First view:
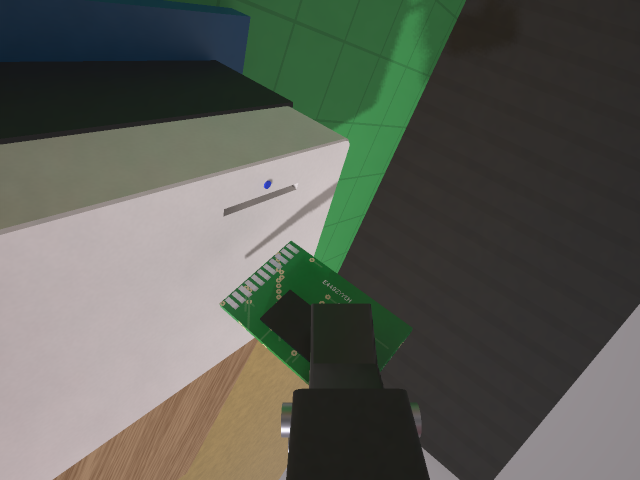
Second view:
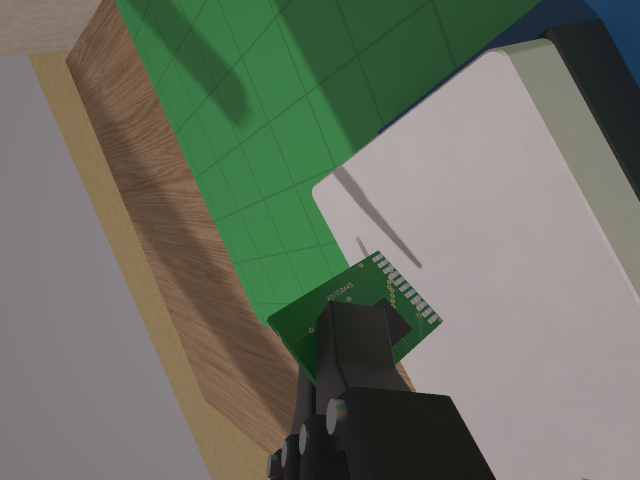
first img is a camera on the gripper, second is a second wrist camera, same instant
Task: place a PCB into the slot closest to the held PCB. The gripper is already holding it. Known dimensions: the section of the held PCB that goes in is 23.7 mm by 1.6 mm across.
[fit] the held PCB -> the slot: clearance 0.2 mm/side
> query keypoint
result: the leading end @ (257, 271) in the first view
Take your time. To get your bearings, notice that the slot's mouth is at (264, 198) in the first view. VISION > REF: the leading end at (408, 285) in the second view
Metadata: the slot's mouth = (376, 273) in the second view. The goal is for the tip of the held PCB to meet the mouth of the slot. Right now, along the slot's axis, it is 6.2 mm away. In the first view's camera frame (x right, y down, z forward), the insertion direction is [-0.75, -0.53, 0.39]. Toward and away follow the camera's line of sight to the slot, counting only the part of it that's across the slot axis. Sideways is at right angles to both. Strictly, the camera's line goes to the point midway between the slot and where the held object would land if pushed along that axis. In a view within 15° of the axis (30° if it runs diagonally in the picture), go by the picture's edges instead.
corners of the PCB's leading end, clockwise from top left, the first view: (218, 303), (290, 240), (291, 243), (220, 306)
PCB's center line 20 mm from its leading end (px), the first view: (320, 322)
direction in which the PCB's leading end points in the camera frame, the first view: [-0.76, -0.53, 0.38]
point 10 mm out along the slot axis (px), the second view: (353, 288)
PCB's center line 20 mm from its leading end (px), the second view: (355, 324)
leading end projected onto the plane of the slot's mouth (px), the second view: (422, 275)
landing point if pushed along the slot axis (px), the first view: (239, 257)

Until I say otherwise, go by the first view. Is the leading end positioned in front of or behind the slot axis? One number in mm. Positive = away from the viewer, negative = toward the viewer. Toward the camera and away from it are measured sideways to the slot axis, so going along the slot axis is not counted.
+7.7

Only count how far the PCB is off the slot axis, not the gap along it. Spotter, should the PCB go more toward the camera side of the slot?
Yes

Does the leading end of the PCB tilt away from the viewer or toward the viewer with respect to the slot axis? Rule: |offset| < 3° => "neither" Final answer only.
neither

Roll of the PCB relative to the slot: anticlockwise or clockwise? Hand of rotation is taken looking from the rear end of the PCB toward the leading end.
anticlockwise

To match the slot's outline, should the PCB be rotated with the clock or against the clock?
with
